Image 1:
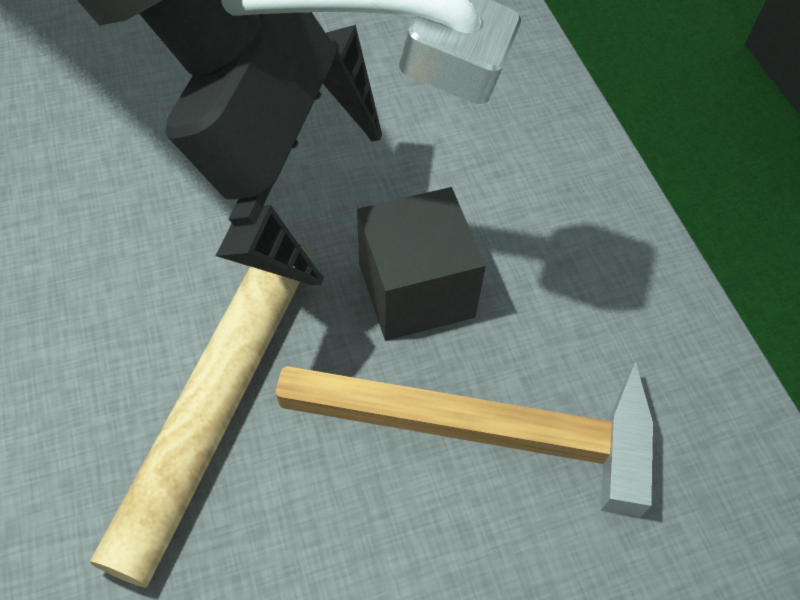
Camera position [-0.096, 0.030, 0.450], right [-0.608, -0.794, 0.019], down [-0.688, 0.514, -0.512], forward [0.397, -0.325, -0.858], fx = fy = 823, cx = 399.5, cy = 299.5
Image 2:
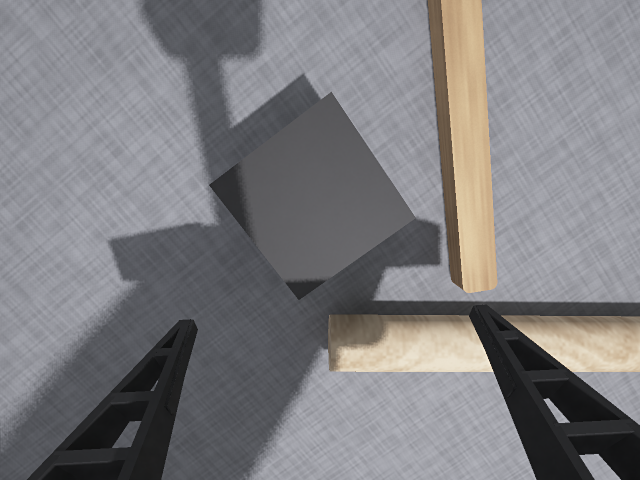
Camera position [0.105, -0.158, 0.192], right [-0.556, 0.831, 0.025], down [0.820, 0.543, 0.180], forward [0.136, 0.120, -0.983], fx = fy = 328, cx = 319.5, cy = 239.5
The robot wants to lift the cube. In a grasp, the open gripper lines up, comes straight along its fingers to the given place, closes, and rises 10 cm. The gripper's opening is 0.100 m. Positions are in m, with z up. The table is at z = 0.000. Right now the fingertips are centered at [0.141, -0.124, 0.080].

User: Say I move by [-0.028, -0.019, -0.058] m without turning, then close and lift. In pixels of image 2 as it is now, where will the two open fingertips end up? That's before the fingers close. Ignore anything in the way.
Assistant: [229, 214] and [422, 205]

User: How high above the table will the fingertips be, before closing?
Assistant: 0.022 m

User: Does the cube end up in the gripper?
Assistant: Yes.

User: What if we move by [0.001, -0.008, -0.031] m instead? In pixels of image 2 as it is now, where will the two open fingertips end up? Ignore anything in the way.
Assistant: [203, 287] and [423, 277]

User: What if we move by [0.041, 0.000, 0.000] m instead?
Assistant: [141, 408] and [404, 394]

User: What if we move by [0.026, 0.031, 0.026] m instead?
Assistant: [211, 479] and [536, 460]

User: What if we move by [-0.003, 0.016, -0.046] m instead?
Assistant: [258, 297] and [456, 287]

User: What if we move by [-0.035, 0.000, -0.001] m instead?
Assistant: [247, 245] and [529, 232]

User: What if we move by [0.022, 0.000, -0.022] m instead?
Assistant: [188, 341] and [416, 329]

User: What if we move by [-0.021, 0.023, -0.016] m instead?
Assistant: [285, 295] and [527, 283]

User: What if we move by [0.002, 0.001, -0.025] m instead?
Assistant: [216, 303] and [443, 292]
